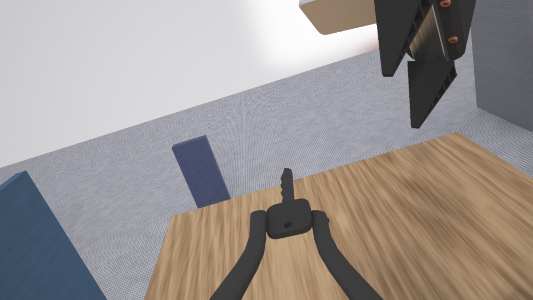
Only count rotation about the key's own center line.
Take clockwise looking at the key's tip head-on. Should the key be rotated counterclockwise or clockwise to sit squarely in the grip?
counterclockwise
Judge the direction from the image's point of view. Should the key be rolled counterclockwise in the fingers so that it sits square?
no
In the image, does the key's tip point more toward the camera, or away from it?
away
